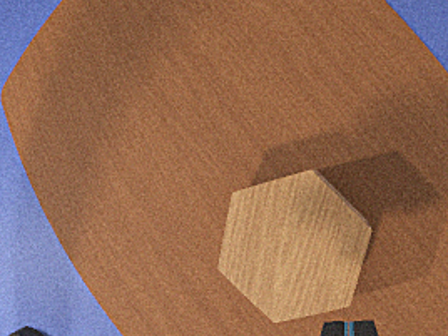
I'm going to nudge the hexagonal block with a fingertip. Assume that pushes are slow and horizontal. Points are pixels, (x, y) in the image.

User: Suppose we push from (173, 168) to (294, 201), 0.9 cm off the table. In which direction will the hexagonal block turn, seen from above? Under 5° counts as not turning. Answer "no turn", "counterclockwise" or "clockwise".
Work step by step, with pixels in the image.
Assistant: In the image, it goes mostly right.
The center of mass is at (294, 244).
The push's line passes above the center of mass.
Pushing right, above the center of mass, turns it clockwise.
Answer: clockwise
